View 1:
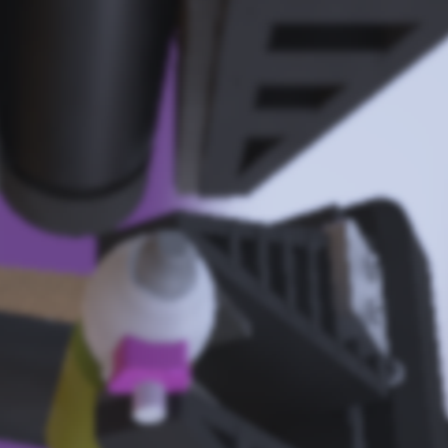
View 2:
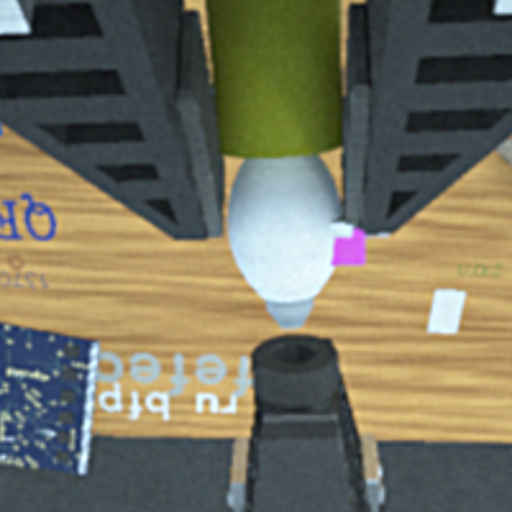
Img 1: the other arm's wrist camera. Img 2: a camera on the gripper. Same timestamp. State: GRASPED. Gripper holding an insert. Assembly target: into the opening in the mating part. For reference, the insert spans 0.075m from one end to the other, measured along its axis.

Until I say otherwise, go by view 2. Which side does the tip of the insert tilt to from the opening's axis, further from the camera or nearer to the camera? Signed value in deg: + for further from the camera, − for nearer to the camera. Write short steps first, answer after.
Tip at (290, 325)
30 mm back along its center line: (278, 90)
If it were straight, that would be at (281, 93)
The difference has a component of 3.9 px further from the camera
At about 1.51 px/mm, that's 3.9 / 1.51 = 2.6 mm
Its rear end leans asin(2.6 / 30) = 5° that way, so its tip points nearer to the camera
So: -5
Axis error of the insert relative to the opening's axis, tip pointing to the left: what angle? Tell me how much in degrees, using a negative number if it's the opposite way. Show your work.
Tip at (290, 325)
30 mm back along its center line: (278, 90)
If it were straight, that would be at (281, 93)
The difference has a component of 3.3 px to the left
At about 8.3 px/mm, that's 3.3 / 8.3 = 0.4 mm
Its rear end leans asin(0.4 / 30) = 1° that way, so its tip points to the right
So: -1
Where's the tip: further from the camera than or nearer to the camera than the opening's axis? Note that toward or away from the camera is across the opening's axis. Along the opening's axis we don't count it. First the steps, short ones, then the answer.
View 2: tip at (290, 325), opening at (294, 352)
View 1: tip at (174, 244), opening at (71, 174)
Let g be the gap along the axis, d the offset away from view 2's camera, and s the offset to the right in view 2
s ≈ -0.3 mm
In view 2 it looks 4.0 mm out along the axis: 0.88 g + 0.47 d = 4.0
In view 1 it looks 11.4 mm across the axis (right is positive): -1.0 d + 0.02 s = 11.4
Solving: g = 10.6 mm, d = -11.4 mm
So: nearer
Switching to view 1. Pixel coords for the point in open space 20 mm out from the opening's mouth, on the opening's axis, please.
(63, 287)
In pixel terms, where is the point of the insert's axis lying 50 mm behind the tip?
(100, 428)
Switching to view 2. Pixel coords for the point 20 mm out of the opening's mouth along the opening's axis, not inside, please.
(289, 232)
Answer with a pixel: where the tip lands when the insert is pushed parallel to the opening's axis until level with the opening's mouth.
(293, 388)
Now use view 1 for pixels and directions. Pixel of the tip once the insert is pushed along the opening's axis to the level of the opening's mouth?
(189, 181)
